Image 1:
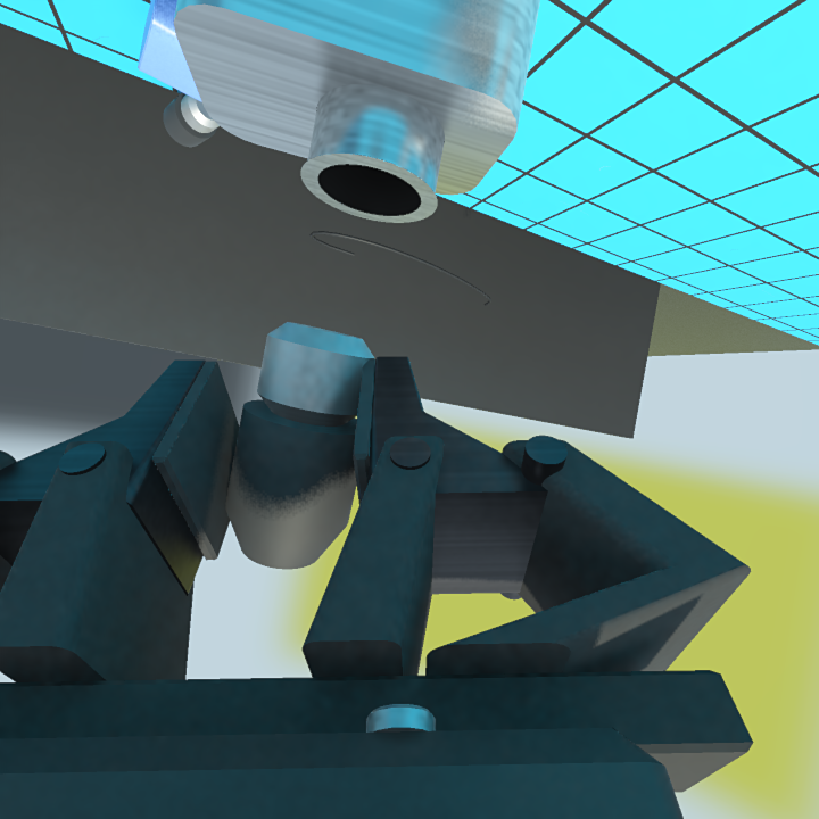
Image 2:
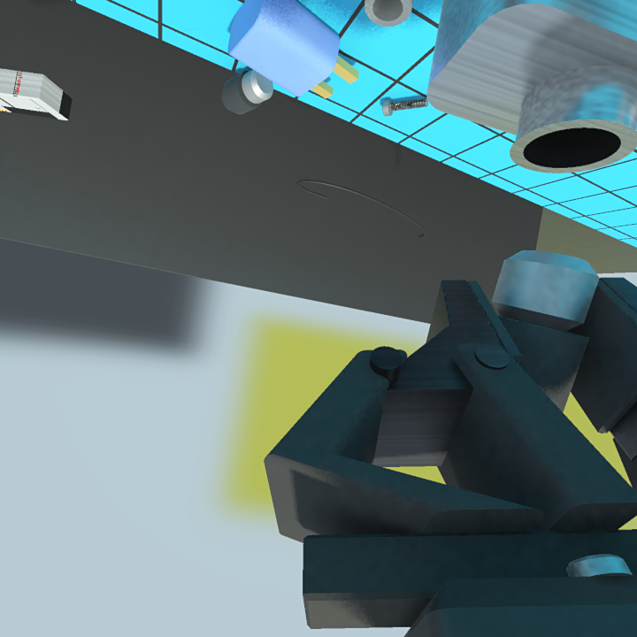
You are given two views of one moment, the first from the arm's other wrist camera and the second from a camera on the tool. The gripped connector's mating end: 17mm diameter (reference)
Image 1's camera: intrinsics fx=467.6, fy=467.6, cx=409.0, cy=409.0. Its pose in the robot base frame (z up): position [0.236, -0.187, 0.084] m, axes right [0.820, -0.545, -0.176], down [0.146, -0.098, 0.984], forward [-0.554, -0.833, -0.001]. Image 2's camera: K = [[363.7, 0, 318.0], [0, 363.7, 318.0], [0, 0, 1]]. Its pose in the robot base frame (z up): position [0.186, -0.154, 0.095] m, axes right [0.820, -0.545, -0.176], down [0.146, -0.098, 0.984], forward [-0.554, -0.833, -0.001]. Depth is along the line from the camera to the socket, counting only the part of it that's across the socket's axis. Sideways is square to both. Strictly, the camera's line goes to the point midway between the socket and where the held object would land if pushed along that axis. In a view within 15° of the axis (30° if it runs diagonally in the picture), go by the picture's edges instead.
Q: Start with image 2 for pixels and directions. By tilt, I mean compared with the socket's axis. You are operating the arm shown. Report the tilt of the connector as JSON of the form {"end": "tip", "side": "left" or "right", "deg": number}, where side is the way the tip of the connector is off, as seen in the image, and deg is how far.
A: {"end": "tip", "side": "right", "deg": 7.0}
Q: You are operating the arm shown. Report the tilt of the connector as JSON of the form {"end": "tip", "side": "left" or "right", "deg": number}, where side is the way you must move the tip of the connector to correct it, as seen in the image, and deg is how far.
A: {"end": "tip", "side": "left", "deg": 7.0}
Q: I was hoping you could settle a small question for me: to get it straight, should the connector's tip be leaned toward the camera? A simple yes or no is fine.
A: No
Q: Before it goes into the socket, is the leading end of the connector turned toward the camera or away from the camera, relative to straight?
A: toward
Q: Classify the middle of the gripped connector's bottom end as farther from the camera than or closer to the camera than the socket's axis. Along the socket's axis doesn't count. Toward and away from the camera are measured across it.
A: closer
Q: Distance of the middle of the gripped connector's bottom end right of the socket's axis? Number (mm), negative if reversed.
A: 0.5
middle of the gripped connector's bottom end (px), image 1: (325, 330)
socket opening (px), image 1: (370, 192)
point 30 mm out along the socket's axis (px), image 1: (338, 368)
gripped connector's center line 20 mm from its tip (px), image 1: (301, 451)
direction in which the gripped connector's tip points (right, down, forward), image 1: [0.23, -0.96, -0.15]
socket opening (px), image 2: (568, 149)
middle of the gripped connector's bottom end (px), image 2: (552, 257)
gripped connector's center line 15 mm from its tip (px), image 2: (529, 328)
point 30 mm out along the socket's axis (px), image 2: (544, 286)
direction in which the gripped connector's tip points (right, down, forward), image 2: [0.23, -0.96, -0.15]
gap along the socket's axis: 24.7 mm
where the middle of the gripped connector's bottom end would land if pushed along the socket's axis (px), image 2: (574, 136)
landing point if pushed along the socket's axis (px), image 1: (353, 175)
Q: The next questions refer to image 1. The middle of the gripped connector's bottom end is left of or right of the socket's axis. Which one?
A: left
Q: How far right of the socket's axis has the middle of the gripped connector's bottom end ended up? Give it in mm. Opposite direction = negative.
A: -3.1
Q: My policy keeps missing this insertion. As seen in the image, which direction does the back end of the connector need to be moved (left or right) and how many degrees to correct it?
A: Right, 1.5 degrees
